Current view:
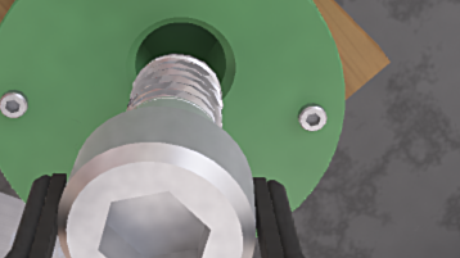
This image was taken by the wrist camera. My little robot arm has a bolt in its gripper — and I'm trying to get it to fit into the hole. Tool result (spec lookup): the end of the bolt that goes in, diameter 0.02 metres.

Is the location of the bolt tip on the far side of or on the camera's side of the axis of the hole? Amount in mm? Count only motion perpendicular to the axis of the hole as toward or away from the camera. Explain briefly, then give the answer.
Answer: Tip at [177, 93], hole at [180, 68]
Gap along the axis ≈ 6.9 mm
Pushed straight in, it lands at [177, 79]
Its miss has a component of 10.8 px away from the camera
Scale that way ≈ 4.0 px/mm
Offset = 10.8 / 4.0 = 2.7 mm
Answer: Far side, 2.7 mm
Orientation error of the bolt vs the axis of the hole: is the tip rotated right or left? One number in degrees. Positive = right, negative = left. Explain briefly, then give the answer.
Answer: Tip at [177, 93]
30 mm back along its center line: [164, 173]
If it were straight, that would be at [179, 174]
The difference has a component of 14.8 px left
At about 5.67 px/mm, that's 14.8 / 5.67 = 2.6 mm
Its tail end leans asin(2.6 / 30) = 5° that way, so its tip points right
Answer: 5
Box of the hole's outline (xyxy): [134, 25, 226, 109]
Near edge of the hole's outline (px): [179, 25]
